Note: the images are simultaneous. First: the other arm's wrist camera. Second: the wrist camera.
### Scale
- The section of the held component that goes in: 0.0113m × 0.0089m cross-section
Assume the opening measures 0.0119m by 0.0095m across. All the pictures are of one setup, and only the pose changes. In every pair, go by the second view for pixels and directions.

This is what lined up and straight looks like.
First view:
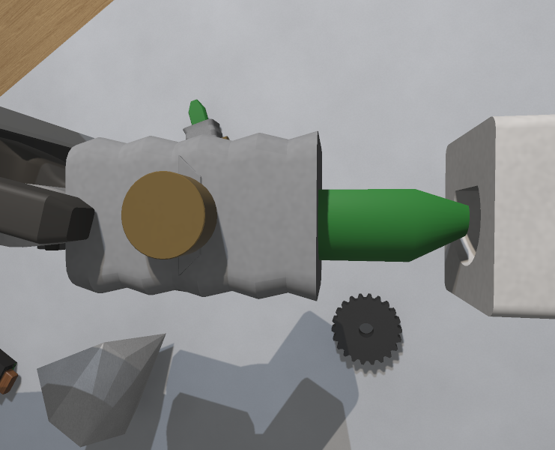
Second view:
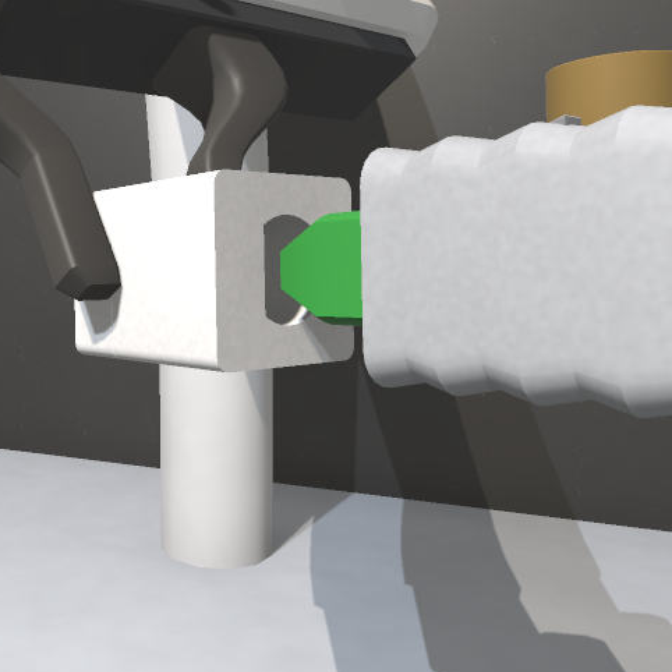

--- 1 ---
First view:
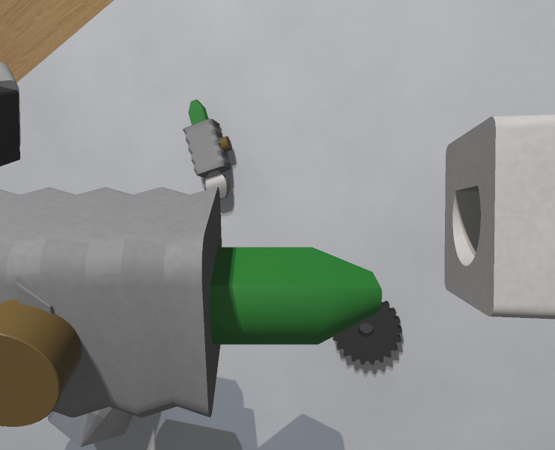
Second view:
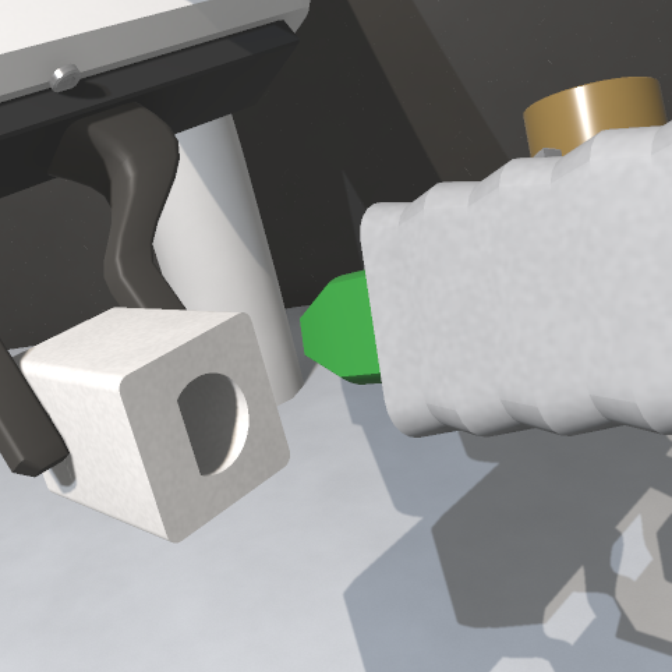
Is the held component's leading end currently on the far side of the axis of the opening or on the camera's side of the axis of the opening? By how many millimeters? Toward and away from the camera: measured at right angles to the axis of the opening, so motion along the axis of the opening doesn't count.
2.8 mm to the far side
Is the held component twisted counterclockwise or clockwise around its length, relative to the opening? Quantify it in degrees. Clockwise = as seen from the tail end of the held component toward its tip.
20 degrees clockwise

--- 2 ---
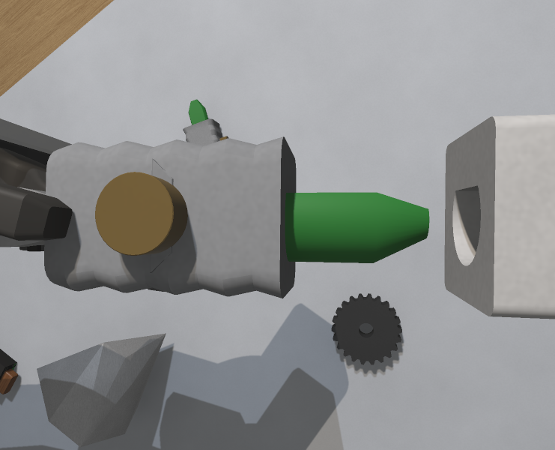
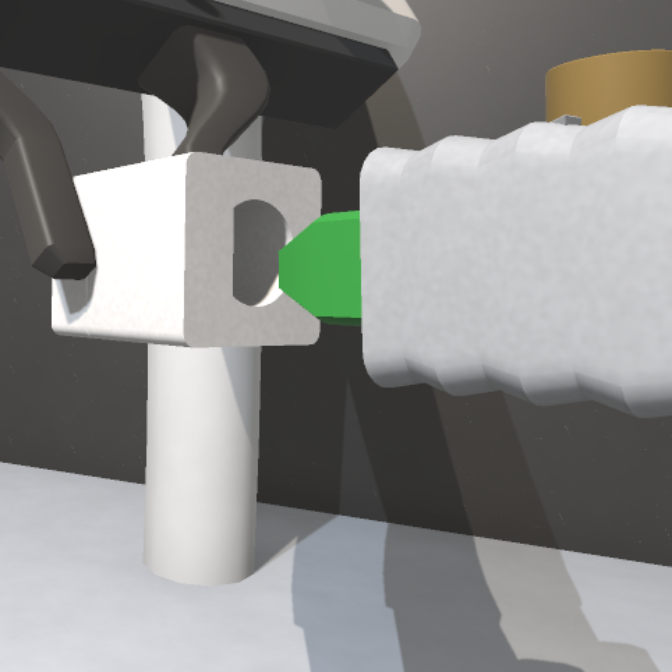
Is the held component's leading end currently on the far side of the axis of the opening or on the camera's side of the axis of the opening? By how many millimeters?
0.3 mm to the far side
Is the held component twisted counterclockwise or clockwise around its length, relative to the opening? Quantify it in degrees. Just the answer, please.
2 degrees counterclockwise

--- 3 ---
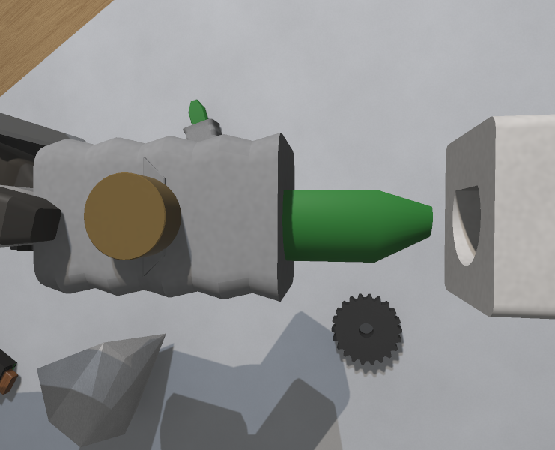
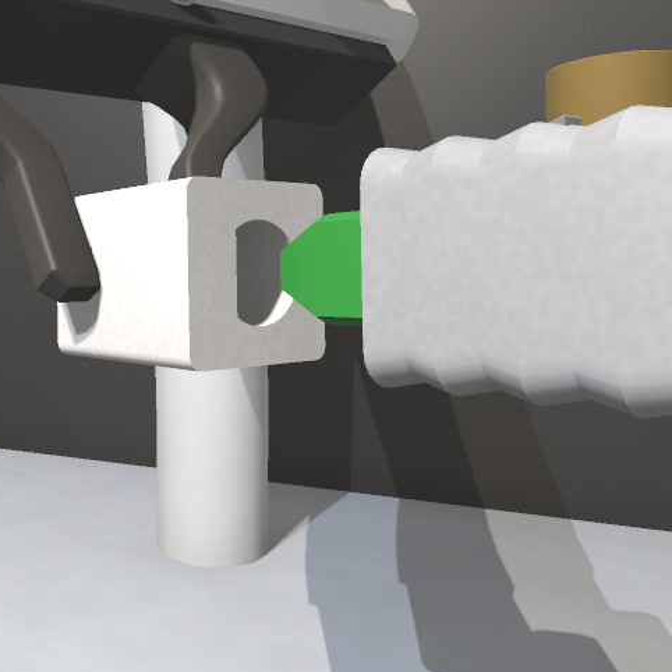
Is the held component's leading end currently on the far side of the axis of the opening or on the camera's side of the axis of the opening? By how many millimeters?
0.1 mm to the far side
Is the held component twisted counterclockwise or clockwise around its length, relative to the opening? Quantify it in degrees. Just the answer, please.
0 degrees

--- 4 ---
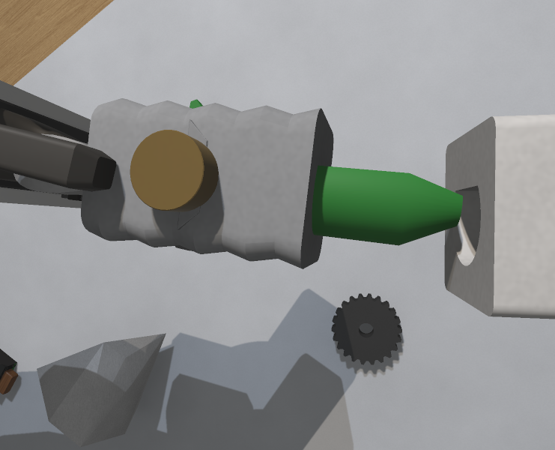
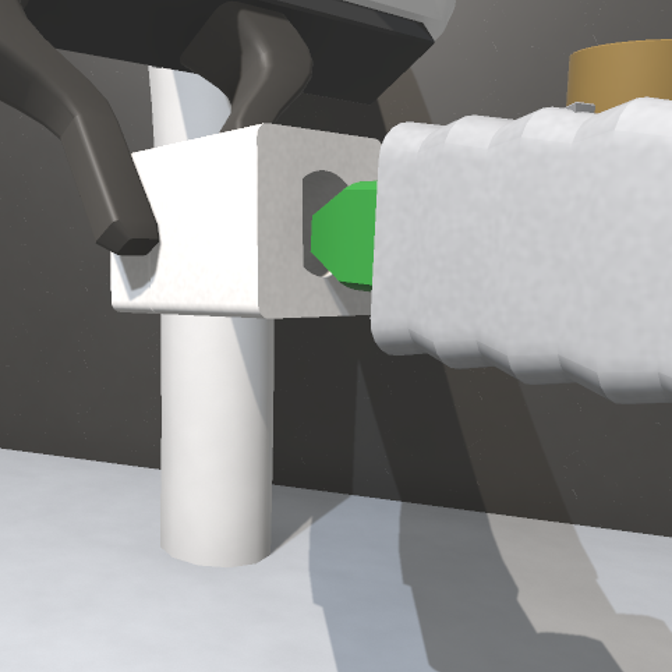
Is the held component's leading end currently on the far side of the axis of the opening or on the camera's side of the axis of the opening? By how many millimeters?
1.3 mm to the camera's side
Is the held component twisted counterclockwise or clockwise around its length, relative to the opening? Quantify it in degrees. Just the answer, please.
1 degree counterclockwise

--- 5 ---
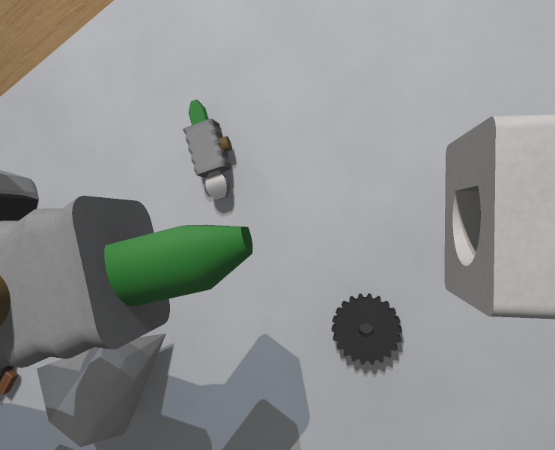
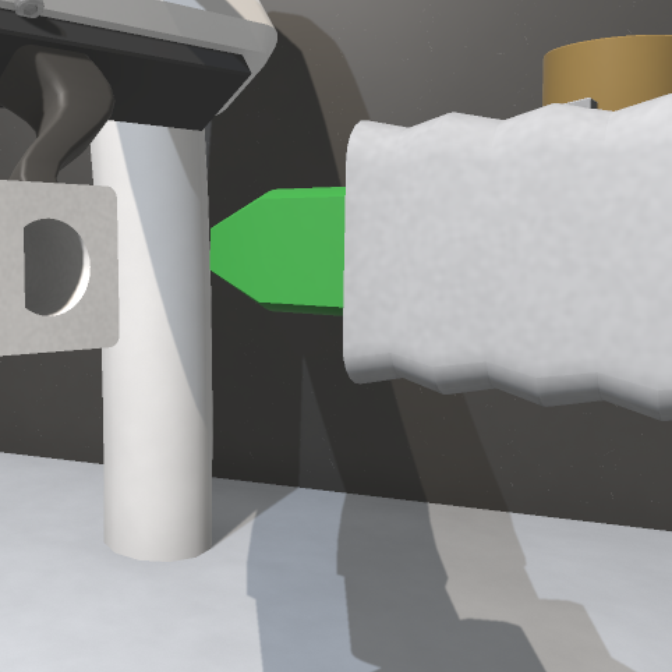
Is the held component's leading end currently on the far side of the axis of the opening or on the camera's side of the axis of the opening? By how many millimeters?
2.7 mm to the far side
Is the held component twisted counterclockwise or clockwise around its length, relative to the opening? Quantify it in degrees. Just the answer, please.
1 degree counterclockwise
